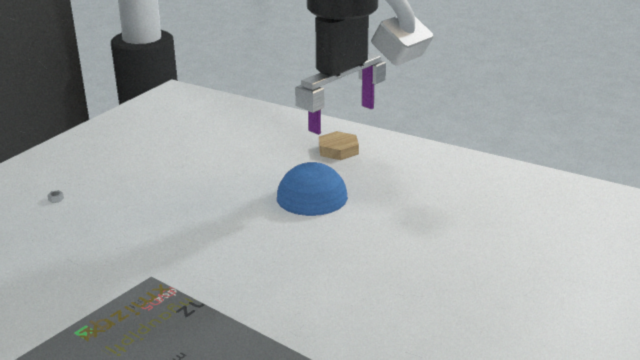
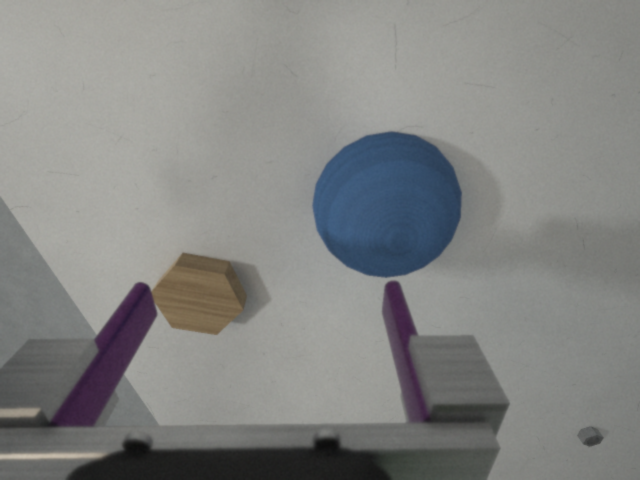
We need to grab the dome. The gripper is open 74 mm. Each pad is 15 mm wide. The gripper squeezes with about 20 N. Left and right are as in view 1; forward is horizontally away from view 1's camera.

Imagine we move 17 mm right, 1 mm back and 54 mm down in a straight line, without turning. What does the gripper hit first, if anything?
The dome
